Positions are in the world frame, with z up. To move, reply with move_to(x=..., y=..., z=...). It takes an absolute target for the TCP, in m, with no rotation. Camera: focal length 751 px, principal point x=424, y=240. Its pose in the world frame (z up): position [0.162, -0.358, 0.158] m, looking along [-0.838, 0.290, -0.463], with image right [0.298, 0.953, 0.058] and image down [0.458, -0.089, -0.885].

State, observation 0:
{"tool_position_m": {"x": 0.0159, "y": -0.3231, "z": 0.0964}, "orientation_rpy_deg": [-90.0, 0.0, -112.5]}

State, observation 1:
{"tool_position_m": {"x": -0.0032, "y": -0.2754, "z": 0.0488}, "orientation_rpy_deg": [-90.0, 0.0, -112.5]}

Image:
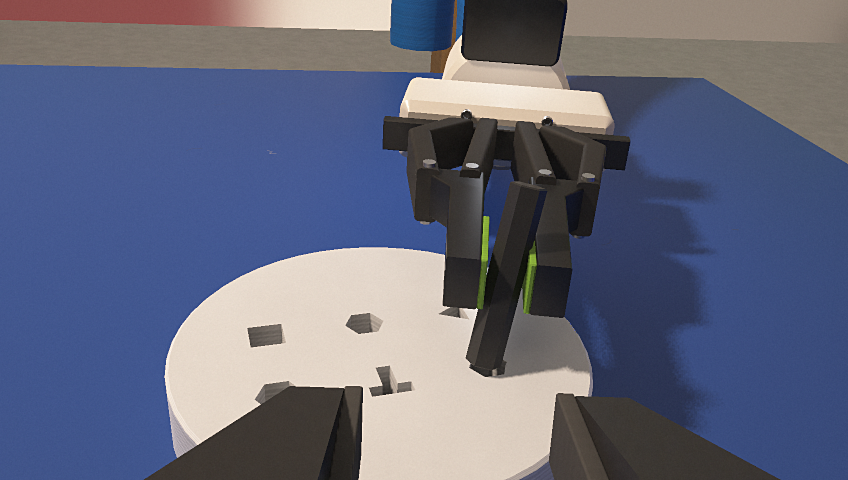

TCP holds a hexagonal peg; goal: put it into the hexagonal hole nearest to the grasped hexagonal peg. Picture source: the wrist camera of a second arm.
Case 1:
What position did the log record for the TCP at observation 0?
{"x": 0.0159, "y": -0.3231, "z": 0.0964}
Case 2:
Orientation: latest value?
[-90.0, 0.0, -112.5]
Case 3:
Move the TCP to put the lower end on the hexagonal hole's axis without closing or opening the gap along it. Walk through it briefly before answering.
Now at {"x": -0.0032, "y": -0.2754, "z": 0.0488}
Move by {"x": -0.0011, "y": 0.0024, "z": 0.0000}
x: -0.0032 - 0.0011 = -0.0043
y: -0.2754 + 0.0024 = -0.2730
z: 0.0488 + 0.0000 = 0.0488
Final answer: move_to(x=-0.0043, y=-0.2730, z=0.0488)
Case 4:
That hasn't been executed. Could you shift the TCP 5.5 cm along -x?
move_to(x=-0.0582, y=-0.2754, z=0.0488)
